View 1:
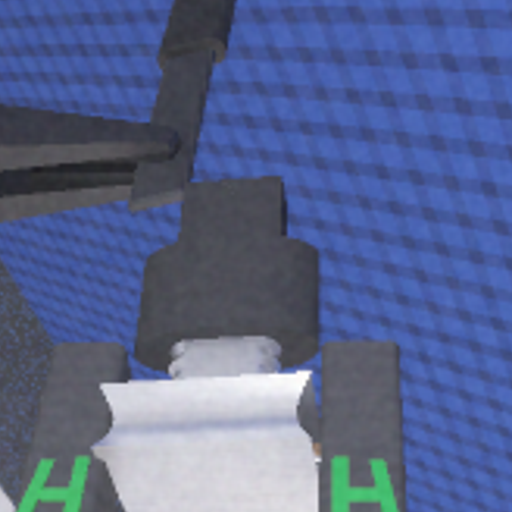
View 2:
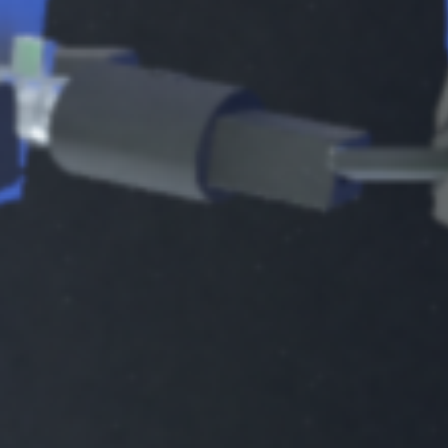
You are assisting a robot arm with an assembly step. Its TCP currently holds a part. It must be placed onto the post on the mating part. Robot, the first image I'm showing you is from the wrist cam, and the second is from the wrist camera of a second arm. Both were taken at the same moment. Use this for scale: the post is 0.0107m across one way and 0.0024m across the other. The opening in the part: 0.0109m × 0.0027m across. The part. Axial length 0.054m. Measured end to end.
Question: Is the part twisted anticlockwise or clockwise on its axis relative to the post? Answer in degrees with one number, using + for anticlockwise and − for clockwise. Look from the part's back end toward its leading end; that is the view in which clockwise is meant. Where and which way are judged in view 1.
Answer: -9

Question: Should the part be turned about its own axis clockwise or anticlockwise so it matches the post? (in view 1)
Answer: anticlockwise

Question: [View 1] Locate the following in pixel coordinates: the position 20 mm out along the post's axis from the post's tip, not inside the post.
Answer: (139, 281)

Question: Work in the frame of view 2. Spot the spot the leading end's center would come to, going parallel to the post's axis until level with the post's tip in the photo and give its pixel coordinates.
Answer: (367, 170)

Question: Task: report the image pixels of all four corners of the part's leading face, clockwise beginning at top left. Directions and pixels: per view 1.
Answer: (183, 181), (282, 173), (288, 206), (192, 213)

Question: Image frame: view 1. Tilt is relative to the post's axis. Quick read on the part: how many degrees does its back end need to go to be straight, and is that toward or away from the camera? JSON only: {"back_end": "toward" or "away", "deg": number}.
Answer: {"back_end": "toward", "deg": 10}

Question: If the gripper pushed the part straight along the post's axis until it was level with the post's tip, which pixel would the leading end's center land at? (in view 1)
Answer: (237, 187)

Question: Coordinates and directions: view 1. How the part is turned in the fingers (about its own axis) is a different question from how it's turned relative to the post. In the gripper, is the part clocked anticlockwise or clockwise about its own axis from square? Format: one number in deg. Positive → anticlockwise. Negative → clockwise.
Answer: 4

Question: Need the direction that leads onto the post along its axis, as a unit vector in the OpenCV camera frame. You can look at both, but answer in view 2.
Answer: [0.98, 0.03, -0.21]

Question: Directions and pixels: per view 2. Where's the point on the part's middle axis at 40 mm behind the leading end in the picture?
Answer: (20, 101)

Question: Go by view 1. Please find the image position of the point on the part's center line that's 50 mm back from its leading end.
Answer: (219, 469)

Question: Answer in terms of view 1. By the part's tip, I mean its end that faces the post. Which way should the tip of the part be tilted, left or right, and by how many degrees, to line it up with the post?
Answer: Right, 3 degrees

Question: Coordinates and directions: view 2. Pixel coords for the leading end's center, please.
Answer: (351, 170)

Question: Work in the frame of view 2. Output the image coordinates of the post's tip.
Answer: (338, 163)

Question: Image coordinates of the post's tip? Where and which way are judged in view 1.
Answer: (156, 202)

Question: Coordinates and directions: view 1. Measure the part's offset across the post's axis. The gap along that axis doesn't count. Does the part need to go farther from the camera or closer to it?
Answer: Farther from the camera, by 6 mm.

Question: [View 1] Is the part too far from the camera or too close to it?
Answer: Too close to the camera, by 6 mm.

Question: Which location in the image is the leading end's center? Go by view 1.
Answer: (236, 193)

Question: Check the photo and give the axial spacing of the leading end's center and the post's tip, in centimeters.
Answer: 0.2 cm

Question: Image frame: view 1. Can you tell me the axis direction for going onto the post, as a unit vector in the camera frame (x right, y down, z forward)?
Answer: [0.01, -0.71, 0.70]

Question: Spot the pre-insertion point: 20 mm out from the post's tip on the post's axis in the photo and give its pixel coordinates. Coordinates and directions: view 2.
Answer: (155, 162)

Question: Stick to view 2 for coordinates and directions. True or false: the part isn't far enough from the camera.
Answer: False
